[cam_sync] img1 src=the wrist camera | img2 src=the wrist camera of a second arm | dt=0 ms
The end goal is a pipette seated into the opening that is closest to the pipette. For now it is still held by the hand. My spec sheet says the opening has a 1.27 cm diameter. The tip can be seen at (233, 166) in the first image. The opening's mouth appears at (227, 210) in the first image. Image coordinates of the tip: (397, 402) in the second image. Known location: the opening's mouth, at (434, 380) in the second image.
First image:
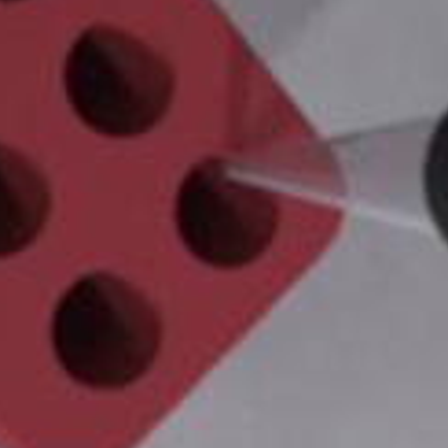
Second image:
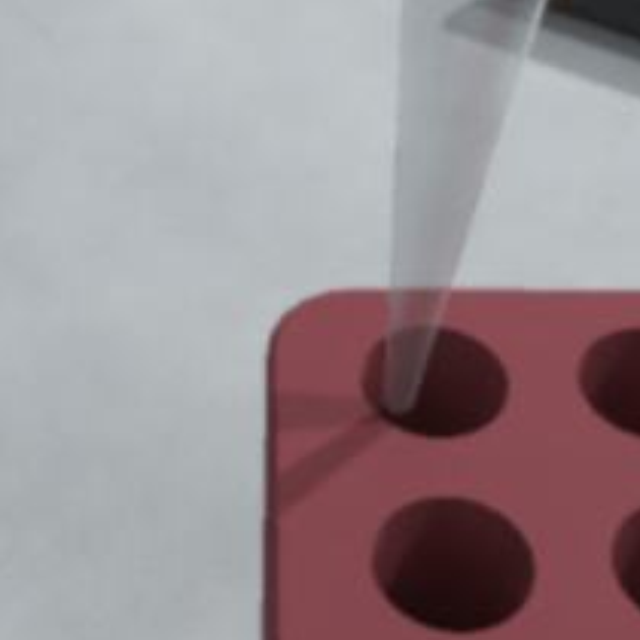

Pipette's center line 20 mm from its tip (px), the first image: (315, 169)
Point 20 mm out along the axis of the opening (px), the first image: (316, 211)
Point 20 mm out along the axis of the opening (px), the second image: (454, 209)
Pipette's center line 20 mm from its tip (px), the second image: (429, 230)
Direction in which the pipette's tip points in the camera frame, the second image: [-0.03, 0.74, 0.68]
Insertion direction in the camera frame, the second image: [0.02, 0.74, 0.67]
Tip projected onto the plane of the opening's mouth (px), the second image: (397, 410)
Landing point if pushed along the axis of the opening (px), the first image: (230, 166)
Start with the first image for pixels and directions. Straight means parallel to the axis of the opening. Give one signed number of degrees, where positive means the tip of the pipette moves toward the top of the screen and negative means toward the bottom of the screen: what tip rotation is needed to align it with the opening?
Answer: -2
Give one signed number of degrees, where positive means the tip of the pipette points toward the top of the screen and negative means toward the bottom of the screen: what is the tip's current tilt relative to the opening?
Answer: 2
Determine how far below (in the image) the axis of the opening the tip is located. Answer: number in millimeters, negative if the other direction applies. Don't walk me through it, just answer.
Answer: -4.7
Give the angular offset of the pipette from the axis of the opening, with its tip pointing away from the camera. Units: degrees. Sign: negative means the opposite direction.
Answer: 2
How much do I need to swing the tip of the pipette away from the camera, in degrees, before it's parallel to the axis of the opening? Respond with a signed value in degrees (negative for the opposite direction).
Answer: -2
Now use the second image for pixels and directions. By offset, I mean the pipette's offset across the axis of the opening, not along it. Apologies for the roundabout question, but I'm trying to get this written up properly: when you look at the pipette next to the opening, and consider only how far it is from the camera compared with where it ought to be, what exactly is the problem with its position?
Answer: It's too close to the camera
